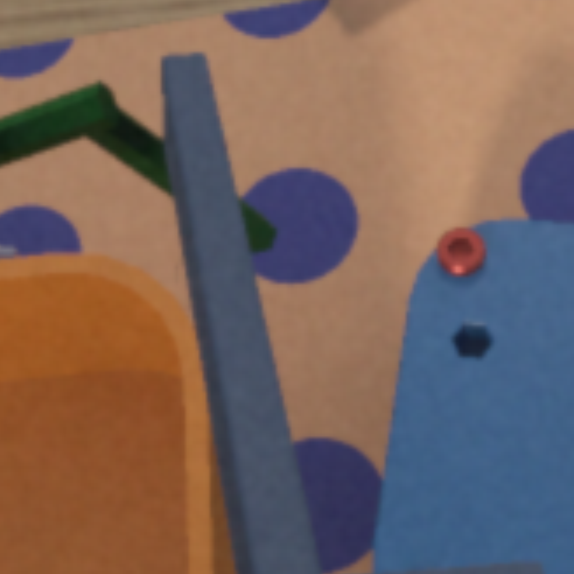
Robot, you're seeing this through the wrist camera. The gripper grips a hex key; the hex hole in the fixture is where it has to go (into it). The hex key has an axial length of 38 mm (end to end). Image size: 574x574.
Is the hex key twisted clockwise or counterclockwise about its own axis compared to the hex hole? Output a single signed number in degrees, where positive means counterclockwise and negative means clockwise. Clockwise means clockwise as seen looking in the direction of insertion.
18
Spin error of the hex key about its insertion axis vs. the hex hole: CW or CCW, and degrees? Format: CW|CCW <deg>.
CCW 18
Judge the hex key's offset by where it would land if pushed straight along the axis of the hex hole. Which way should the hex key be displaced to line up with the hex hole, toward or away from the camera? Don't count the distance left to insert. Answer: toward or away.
toward
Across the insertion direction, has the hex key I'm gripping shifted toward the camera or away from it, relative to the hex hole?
It has shifted away from the camera.
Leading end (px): (260, 236)
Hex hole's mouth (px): (472, 340)
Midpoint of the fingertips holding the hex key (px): (60, 104)
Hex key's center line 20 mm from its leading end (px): (171, 172)
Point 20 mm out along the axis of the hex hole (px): (458, 273)
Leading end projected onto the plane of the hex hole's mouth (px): (310, 347)
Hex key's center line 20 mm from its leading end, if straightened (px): (221, 148)
